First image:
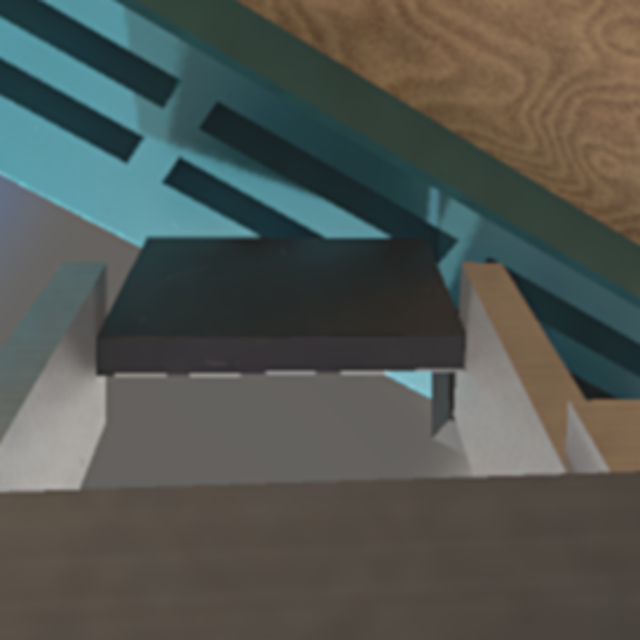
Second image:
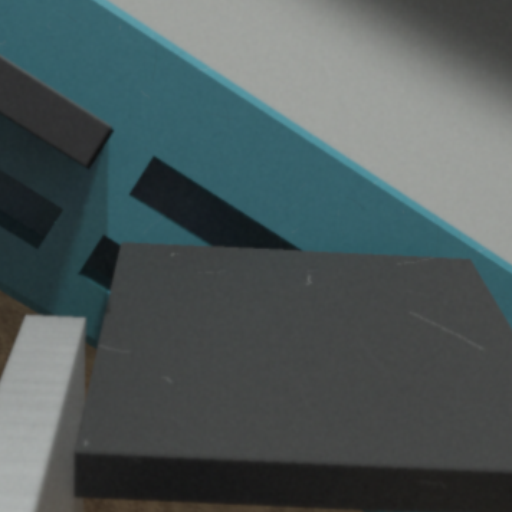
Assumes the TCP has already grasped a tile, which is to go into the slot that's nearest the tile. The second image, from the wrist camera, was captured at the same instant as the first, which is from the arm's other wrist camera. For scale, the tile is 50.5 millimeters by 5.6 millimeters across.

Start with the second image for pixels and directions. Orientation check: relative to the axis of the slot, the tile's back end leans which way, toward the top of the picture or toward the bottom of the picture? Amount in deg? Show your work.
Leading end at (294, 267)
30 mm back along its center line: (316, 384)
If it were straight, that would be at (351, 300)
The difference has a component of 87.1 px toward the bottom of the picture
At about 8.8 px/mm, that's 87.1 / 8.8 = 9.9 mm
Its back end leans asin(9.9 / 30) = 19° that way, so its leading end points toward the top of the picture
Final answer: down, 19°
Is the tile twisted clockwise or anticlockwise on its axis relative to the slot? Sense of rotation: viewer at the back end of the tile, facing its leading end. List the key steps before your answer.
Across its leading end, its midline runs from (121, 259) to (467, 275)
Matched to the slot, that would run from (148, 177) to (431, 351)
So it's rolled about 31° anticlockwise
Final answer: anticlockwise
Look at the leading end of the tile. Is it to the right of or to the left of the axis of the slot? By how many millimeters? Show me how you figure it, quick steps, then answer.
Leading end at (294, 267), slot at (287, 267)
Gap along the axis ≈ 3.8 mm
Pushed straight in, it lands at (289, 264)
Its miss has a component of 2.2 px to the right
Scale that way ≈ 6.56 px/mm
Offset = 2.2 / 6.56 = 0.3 mm
Final answer: right, 0.3 mm
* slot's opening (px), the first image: (293, 237)
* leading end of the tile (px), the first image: (289, 251)
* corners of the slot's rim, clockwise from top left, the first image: (179, 156), (418, 288), (398, 311), (161, 182)
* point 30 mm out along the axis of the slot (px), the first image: (269, 348)
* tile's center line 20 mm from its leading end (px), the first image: (288, 288)
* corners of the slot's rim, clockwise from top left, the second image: (153, 155), (439, 337), (416, 376), (128, 194)
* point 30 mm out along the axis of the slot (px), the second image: (339, 299)
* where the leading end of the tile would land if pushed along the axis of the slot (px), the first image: (291, 239)
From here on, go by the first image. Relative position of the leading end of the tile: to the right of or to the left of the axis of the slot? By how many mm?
left, 0.2 mm
